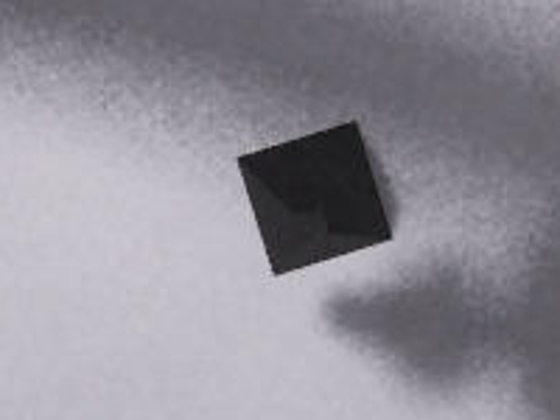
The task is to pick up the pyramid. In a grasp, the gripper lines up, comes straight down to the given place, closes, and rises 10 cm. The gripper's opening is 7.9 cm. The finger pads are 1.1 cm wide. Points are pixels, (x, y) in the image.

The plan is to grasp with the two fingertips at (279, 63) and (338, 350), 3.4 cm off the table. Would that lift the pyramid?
Yes.
